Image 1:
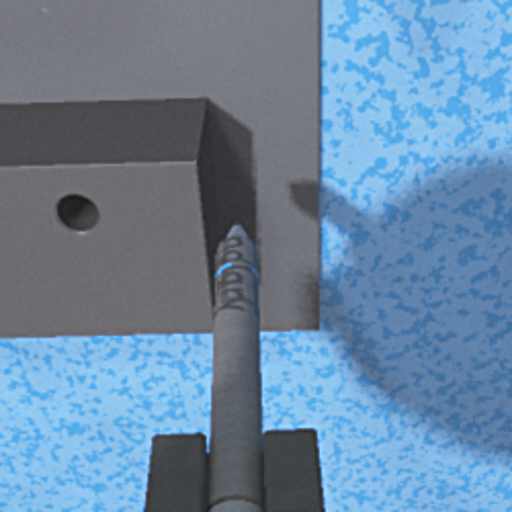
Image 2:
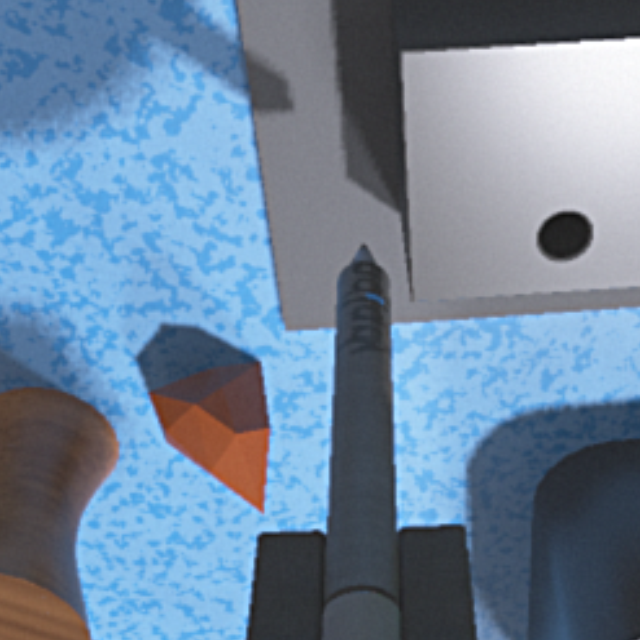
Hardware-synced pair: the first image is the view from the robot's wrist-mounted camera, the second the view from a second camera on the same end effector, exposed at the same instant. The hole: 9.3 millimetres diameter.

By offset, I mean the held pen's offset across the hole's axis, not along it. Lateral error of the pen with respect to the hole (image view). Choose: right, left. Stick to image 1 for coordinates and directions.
Right

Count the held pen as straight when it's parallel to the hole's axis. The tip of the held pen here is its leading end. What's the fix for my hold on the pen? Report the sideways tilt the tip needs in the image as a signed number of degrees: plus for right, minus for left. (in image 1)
2°

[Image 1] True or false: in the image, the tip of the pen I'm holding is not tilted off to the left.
False
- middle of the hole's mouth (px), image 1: [77, 214]
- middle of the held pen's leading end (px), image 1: [237, 223]
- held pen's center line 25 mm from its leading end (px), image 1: [237, 287]
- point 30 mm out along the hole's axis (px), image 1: [49, 291]
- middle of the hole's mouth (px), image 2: [565, 236]
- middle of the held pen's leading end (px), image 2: [363, 245]
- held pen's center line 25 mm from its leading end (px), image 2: [363, 325]
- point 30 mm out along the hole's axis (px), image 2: [599, 330]
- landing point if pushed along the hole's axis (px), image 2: [363, 239]
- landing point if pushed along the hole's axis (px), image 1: [237, 218]

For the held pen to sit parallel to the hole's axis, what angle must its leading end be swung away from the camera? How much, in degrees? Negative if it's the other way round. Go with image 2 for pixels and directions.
0
